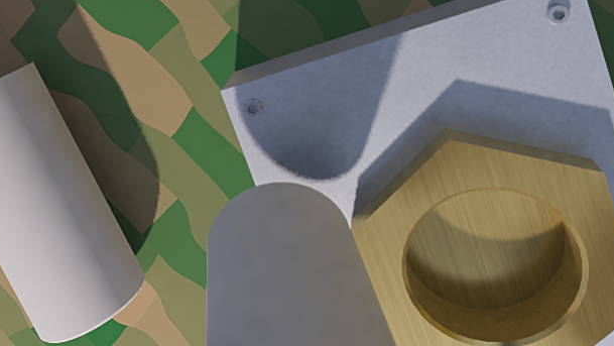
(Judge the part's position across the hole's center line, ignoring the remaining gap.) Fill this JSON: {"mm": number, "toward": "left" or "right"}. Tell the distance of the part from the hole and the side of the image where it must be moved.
{"mm": 39.9, "toward": "right"}

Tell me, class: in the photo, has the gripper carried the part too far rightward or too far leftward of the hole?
It has carried it too far leftward.

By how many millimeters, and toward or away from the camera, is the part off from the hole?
9.4 mm toward the camera.

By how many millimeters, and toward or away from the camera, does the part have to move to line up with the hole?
9.4 mm away from the camera.

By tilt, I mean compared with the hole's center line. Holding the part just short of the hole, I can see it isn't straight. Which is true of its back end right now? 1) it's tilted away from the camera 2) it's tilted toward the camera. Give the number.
1

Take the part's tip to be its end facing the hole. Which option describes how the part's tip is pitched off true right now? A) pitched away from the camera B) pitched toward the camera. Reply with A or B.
B

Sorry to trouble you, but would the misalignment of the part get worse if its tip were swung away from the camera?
No

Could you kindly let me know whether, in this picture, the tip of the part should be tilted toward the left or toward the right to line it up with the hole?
The tip should be tilted toward the right.
